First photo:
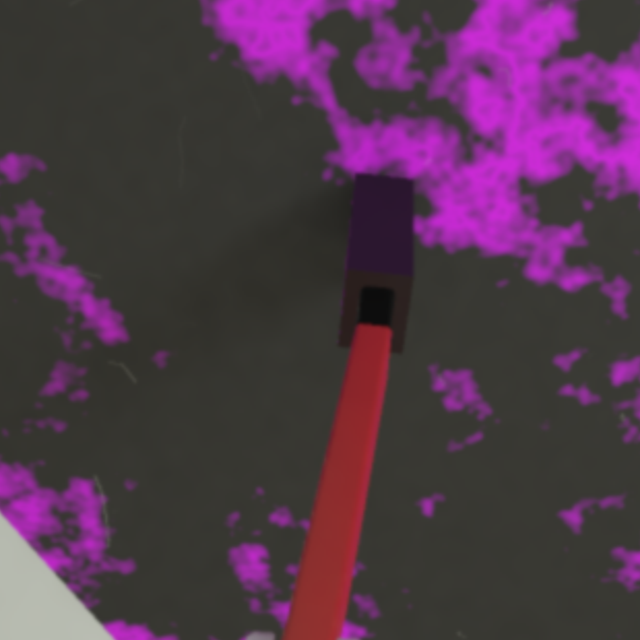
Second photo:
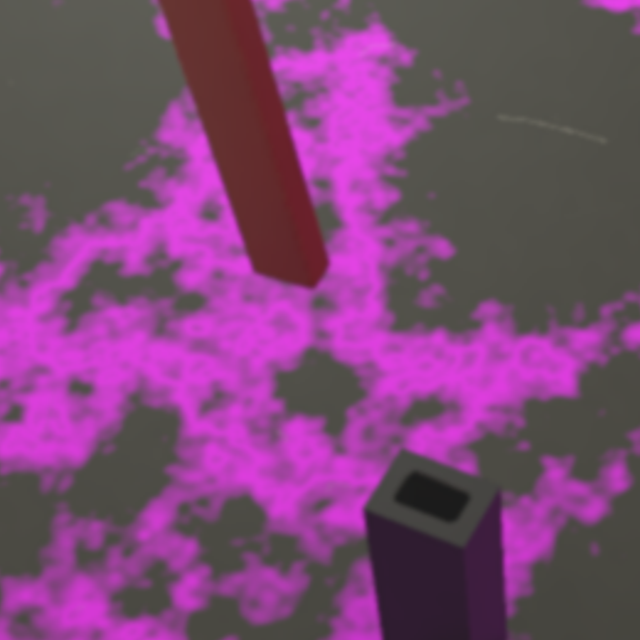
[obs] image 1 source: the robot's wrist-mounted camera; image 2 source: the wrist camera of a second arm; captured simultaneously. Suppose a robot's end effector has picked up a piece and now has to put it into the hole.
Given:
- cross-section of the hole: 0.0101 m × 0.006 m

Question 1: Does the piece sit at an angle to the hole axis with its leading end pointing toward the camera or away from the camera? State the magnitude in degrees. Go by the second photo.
1° away

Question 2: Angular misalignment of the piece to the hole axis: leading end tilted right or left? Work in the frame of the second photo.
Right

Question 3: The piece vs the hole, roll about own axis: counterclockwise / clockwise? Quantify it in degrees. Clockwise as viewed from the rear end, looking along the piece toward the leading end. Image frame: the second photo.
2° counterclockwise

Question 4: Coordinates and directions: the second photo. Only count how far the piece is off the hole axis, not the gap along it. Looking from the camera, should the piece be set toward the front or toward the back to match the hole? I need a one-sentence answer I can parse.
It should be set toward the front.

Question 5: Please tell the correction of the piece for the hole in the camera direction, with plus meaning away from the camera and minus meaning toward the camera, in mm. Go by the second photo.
-8.2 mm

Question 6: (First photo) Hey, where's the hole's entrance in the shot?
(375, 312)

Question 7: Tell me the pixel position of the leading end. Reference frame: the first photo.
(371, 354)

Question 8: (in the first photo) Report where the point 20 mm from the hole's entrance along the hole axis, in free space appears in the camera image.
(372, 370)

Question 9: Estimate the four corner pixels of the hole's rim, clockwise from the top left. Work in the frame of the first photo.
(361, 286), (394, 289), (388, 338), (355, 334)

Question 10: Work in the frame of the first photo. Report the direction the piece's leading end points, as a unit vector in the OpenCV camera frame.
[0.09, -0.49, 0.87]

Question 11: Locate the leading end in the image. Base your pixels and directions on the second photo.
(291, 267)

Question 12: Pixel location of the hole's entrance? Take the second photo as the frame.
(432, 496)

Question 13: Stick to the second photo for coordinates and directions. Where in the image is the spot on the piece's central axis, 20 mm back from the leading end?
(256, 159)

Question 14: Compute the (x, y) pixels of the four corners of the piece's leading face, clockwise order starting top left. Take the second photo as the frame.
(268, 243), (332, 261), (314, 291), (249, 272)

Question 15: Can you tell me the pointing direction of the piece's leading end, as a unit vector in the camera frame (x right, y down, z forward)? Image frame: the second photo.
[0.03, 0.54, 0.84]

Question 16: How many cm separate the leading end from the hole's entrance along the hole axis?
4.25 cm

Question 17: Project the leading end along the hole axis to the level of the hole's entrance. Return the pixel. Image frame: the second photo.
(324, 463)

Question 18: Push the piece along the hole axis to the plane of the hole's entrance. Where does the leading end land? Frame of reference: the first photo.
(378, 227)

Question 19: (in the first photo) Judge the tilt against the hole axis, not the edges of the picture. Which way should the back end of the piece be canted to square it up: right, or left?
It should be canted right.

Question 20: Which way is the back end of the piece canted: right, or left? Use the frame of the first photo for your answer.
It's canted left.
